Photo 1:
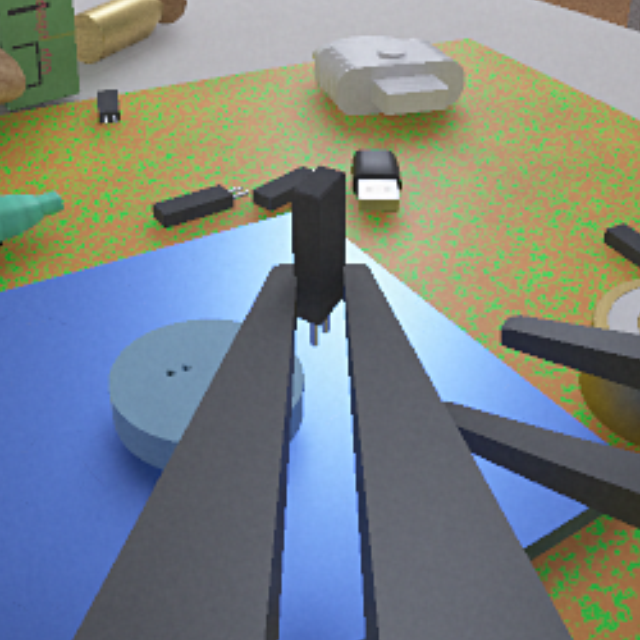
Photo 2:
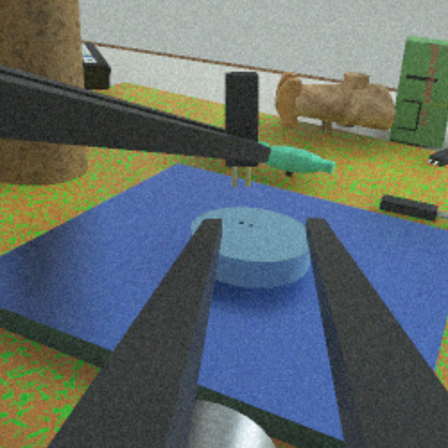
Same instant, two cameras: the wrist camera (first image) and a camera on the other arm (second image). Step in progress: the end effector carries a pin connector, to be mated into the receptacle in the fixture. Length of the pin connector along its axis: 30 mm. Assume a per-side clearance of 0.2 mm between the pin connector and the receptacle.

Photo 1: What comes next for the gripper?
Tilt the pin connector's upper end 2° to the right and 5° further from the camera, pivoting on its tip. Turn it 29° clockwise, as seen from its upper end. Shift the pin connector 25 mm to the left and 25 mm further from the camera. Then slide it straight in.
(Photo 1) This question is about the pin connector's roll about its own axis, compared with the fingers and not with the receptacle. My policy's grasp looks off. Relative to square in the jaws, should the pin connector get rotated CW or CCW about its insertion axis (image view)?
CCW
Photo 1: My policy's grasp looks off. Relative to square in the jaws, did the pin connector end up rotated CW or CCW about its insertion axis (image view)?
CW
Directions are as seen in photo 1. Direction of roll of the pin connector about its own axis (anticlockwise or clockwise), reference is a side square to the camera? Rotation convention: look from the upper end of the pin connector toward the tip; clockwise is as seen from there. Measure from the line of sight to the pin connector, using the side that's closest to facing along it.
Clockwise
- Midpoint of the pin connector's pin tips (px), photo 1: [320, 337]
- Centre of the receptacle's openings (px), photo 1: [178, 370]
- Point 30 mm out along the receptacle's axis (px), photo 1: [168, 242]
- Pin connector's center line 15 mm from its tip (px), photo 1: [319, 263]
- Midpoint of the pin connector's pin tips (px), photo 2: [241, 186]
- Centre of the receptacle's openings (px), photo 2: [245, 223]
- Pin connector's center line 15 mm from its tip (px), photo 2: [241, 130]
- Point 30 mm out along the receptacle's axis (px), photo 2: [254, 136]
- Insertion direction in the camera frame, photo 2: [-0.10, 0.95, 0.30]
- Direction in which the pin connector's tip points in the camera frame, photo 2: [-0.01, 0.95, 0.32]
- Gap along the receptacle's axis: 27 mm
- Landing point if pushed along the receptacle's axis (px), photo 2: [232, 278]
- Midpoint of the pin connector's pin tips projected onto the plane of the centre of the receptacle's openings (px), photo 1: [315, 455]
